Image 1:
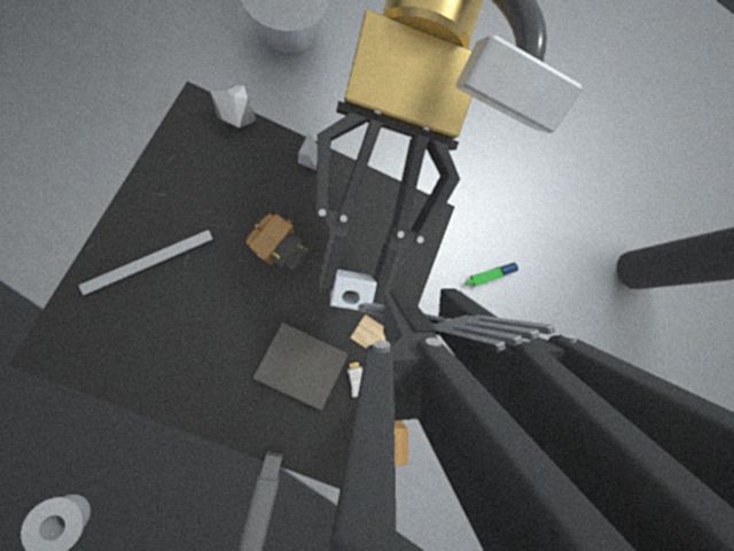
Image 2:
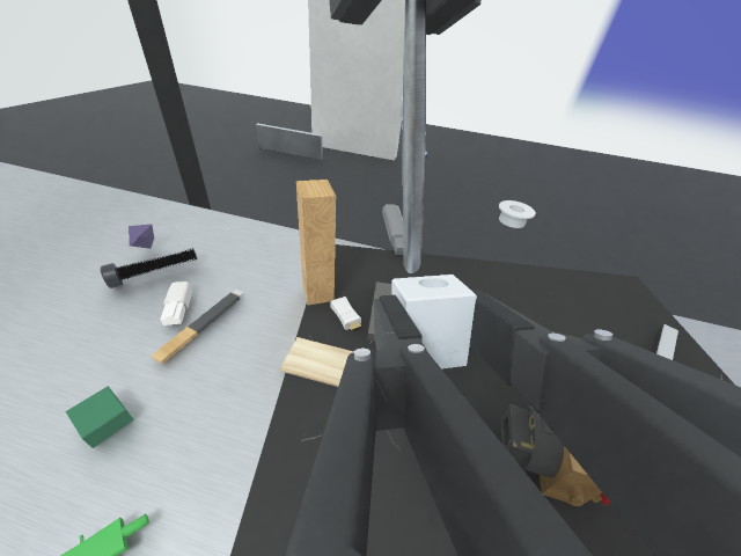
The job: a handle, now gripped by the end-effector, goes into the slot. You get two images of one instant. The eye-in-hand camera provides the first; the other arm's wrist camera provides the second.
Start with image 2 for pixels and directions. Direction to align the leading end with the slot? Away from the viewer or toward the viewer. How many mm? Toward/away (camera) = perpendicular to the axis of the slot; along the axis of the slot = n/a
Toward, 0.9 mm

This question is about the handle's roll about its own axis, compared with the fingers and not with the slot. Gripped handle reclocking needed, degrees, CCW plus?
-12°

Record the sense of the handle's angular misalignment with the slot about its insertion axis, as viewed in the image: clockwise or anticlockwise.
anticlockwise

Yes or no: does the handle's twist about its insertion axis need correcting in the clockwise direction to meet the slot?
Yes

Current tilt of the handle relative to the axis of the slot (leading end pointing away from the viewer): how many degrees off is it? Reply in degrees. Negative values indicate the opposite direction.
+15

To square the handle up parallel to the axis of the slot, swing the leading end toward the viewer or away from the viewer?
Toward

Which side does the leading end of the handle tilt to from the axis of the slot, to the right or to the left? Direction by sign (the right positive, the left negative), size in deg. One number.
+2

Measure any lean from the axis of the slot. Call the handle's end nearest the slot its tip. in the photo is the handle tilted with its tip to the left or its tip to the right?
right
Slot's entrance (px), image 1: [351, 297]
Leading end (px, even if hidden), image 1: [362, 306]
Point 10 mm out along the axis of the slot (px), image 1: [352, 300]
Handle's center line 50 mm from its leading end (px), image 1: [384, 310]
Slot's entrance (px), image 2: [433, 282]
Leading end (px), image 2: [412, 270]
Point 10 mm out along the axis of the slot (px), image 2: [435, 261]
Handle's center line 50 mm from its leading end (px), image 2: [413, 155]
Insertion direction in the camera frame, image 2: [0.00, 0.92, 0.38]
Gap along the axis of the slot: 4.9 mm
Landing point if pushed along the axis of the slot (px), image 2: [412, 280]
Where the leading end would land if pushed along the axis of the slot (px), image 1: [361, 304]

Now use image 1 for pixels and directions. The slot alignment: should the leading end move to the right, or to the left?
Left

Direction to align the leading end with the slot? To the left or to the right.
Left
